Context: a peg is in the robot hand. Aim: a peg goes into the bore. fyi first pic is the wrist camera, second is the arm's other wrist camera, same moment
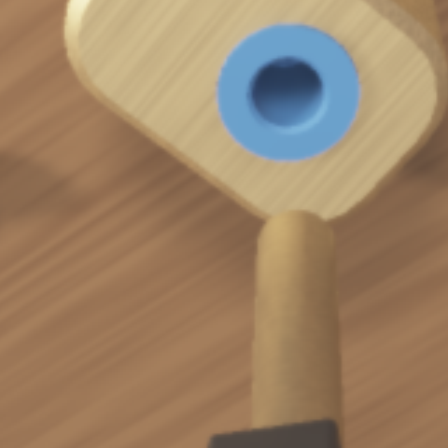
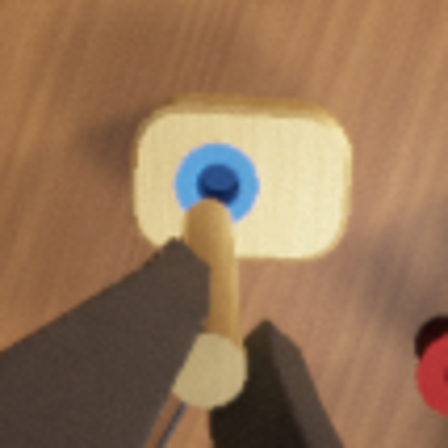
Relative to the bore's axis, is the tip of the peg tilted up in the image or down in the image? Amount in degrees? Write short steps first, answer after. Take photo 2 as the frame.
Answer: Tip at (207, 223)
50 mm back along its center line: (206, 305)
If it were straight, that would be at (188, 297)
The difference has a component of 8.2 px down in the image
At about 6.88 px/mm, that's 8.2 / 6.88 = 1.2 mm
Its back end leans asin(1.2 / 50) = 1° that way, so its tip points up in the image
Answer: up, 1 deg
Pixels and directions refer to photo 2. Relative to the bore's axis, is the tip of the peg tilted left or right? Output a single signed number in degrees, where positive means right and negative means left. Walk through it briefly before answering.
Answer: Tip at (207, 223)
50 mm back along its center line: (206, 305)
If it were straight, that would be at (188, 297)
The difference has a component of 17.5 px right
At about 7.12 px/mm, that's 17.5 / 7.12 = 2.5 mm
Its back end leans asin(2.5 / 50) = 3° that way, so its tip points left
Answer: -3
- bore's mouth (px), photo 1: (288, 95)
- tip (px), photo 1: (296, 246)
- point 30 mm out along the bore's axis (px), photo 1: (293, 200)
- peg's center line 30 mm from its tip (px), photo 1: (297, 373)
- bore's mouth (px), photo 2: (216, 185)
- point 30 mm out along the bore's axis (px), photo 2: (210, 211)
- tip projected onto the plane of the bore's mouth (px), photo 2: (216, 185)
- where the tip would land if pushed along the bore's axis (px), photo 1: (288, 96)
